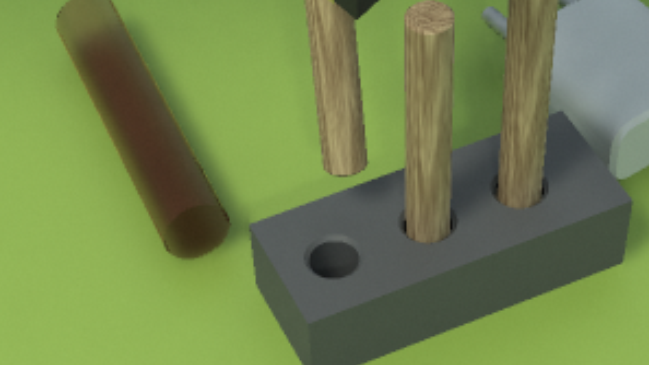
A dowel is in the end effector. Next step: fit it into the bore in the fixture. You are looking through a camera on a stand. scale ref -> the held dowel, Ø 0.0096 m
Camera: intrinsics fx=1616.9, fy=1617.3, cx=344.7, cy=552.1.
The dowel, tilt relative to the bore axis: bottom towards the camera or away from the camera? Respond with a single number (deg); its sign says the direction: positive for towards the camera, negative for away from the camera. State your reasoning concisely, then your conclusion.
Bottom at (345, 167)
30 mm back along its center line: (331, 31)
If it were straight, that would be at (340, 56)
The difference has a component of 31.2 px away from the camera
At about 3.37 px/mm, that's 31.2 / 3.37 = 9.3 mm
Its back end leans asin(9.3 / 30) = 18° that way, so its bottom points towards the camera
Answer: 18

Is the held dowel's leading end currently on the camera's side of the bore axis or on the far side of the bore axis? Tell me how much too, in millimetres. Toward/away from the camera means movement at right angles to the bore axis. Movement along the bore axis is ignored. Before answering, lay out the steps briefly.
Bottom at (345, 167), bore at (333, 256)
Gap along the axis ≈ 10.9 mm
Pushed straight in, it lands at (347, 204)
Its miss has a component of 51.5 px away from the camera
Scale that way ≈ 3.39 px/mm
Offset = 51.5 / 3.39 = 15.2 mm
Answer: 15.2 mm to the far side

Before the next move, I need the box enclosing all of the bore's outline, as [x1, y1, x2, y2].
[308, 237, 359, 275]

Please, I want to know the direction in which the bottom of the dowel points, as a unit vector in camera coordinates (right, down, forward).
[0.09, 0.77, 0.64]

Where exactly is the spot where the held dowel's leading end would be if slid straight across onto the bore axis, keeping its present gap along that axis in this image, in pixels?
(331, 220)
